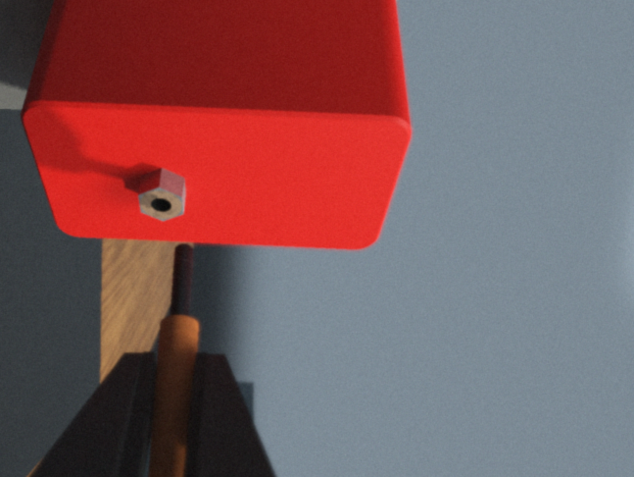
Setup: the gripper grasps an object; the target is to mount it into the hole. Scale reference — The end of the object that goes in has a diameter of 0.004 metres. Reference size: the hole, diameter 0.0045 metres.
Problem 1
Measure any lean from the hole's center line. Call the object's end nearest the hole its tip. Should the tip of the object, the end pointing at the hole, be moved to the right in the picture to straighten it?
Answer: Yes

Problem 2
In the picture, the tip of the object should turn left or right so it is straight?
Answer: right

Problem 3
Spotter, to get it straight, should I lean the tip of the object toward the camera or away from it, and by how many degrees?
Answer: Away from the camera, 3°

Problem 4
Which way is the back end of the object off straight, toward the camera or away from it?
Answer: Away from the camera, by 3°.

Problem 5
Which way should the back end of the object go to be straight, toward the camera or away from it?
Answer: Toward the camera, by 3°.

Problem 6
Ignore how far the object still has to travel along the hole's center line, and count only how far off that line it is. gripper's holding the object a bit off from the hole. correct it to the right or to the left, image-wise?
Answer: to the left

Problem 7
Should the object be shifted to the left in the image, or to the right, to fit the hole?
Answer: It should be shifted to the left.

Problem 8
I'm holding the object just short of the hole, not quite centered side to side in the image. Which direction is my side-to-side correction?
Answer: Leftward.
